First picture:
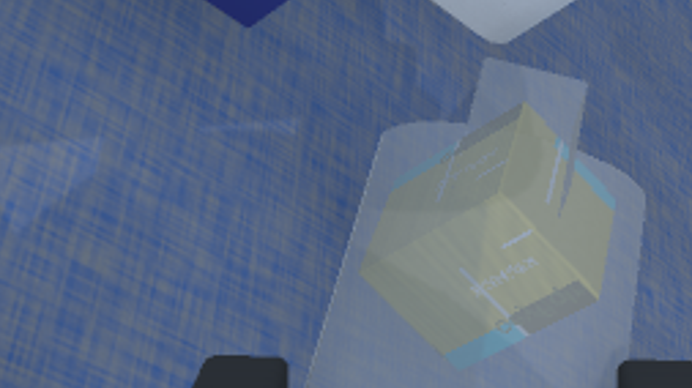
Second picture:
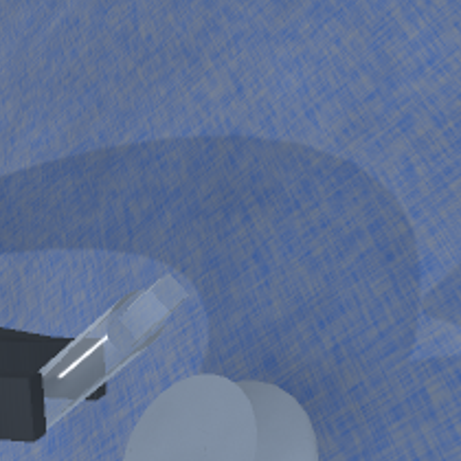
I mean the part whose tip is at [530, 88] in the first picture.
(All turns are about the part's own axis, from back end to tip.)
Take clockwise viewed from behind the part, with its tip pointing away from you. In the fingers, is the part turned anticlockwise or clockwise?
Clockwise

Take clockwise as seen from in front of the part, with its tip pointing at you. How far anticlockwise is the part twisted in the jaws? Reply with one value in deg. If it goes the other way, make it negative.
8

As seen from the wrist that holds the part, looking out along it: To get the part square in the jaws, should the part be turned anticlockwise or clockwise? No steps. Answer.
Anticlockwise

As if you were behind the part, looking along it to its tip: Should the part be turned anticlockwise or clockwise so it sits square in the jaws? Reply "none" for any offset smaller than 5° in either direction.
Anticlockwise
